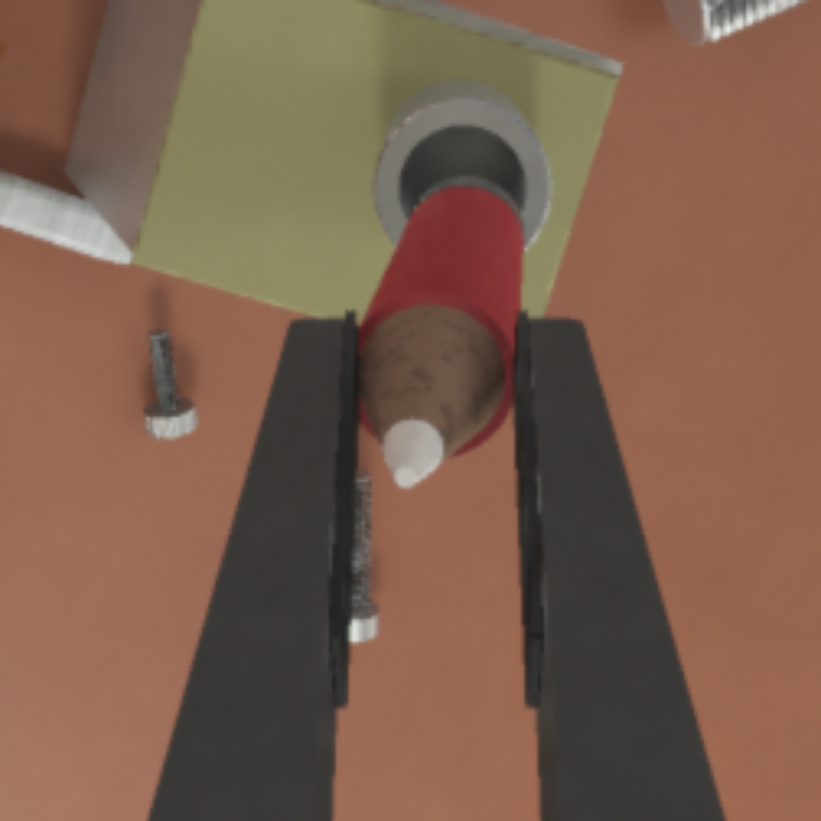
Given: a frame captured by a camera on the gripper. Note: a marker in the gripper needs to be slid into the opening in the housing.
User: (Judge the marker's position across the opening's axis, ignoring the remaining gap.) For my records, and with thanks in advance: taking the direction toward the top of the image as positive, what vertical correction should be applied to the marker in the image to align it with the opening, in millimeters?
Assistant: +3.4 mm

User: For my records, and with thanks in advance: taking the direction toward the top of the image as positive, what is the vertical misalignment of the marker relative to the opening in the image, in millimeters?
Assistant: -3.4 mm

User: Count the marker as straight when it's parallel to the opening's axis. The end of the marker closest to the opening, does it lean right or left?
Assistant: It leans right.
